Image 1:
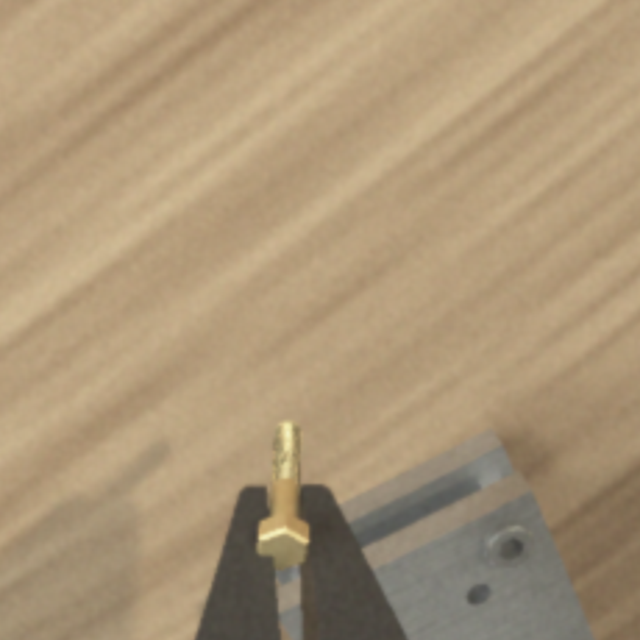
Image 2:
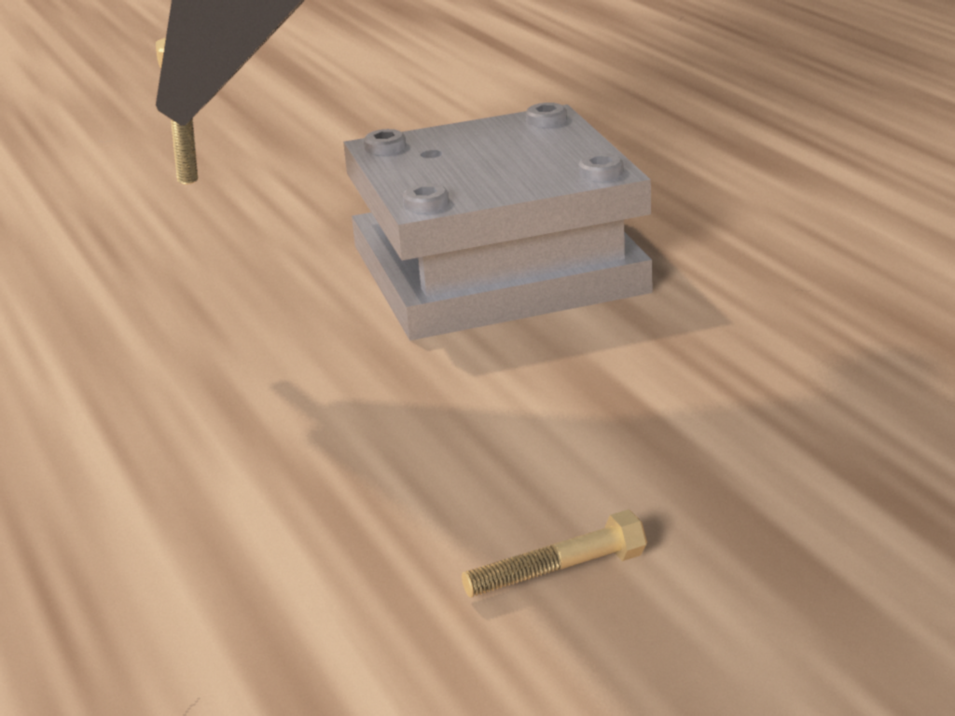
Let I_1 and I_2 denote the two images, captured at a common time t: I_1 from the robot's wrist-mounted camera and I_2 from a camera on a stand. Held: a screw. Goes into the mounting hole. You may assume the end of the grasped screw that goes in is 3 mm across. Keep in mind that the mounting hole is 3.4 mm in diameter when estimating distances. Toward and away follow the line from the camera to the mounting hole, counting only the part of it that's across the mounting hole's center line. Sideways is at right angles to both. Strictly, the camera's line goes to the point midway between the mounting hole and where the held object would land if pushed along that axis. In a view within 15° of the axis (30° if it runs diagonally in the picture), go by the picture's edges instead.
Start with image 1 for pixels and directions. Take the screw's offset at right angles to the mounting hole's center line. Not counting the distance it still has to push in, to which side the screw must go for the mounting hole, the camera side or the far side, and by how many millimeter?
To the far side, 37 mm.
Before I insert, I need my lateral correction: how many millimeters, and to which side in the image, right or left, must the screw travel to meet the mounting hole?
14 mm, right
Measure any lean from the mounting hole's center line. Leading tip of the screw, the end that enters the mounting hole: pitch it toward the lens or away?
Away
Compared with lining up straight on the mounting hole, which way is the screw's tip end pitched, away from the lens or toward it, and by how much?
Toward the lens, 3°
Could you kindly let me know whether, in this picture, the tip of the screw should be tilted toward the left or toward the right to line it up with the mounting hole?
The tip should be tilted toward the left.
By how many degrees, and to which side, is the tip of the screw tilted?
10° to the right
